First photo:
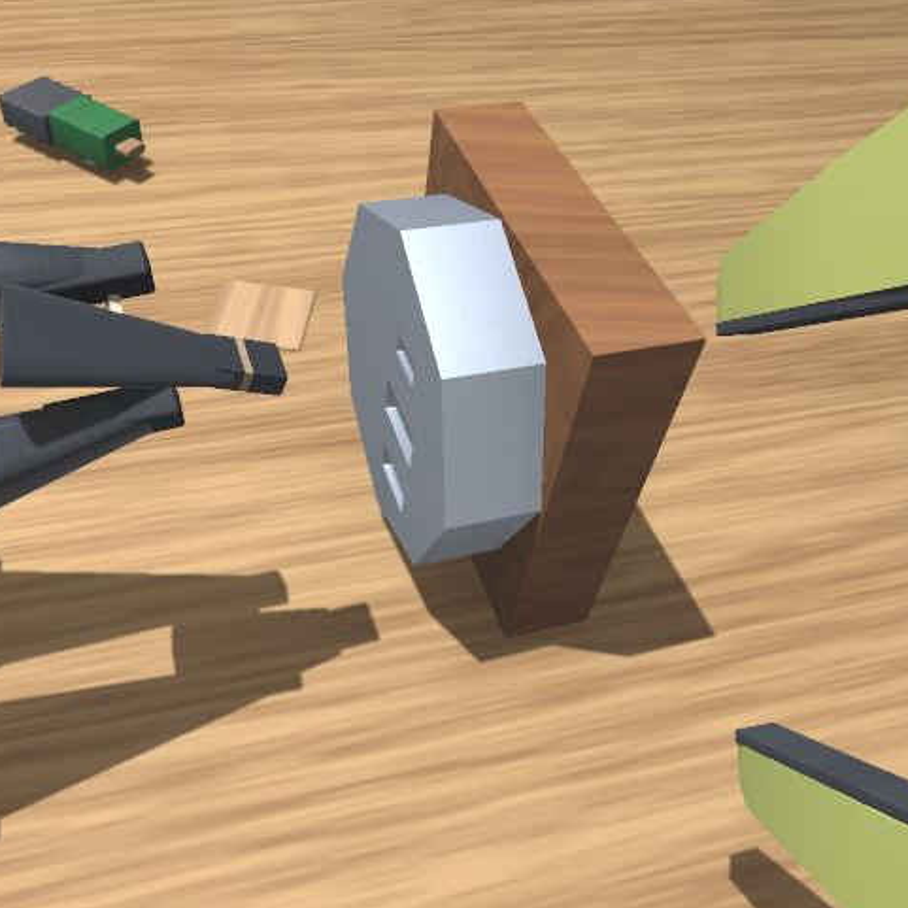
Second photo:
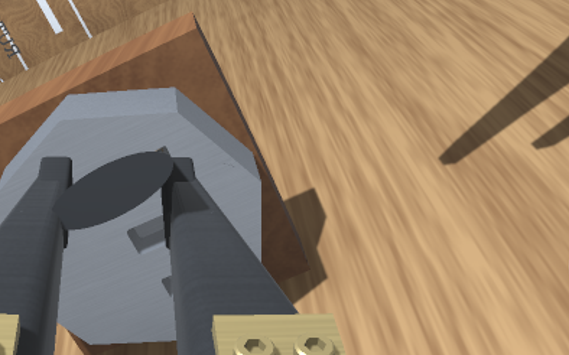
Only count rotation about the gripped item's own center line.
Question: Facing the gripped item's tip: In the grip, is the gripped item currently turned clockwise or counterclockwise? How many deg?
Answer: clockwise, 29 degrees

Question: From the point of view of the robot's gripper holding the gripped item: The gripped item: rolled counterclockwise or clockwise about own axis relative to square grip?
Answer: counterclockwise

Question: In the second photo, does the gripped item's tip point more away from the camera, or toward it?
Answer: away

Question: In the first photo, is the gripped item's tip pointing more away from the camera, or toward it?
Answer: away

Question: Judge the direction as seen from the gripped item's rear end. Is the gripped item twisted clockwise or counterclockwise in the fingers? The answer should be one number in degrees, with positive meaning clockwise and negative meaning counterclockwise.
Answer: -29
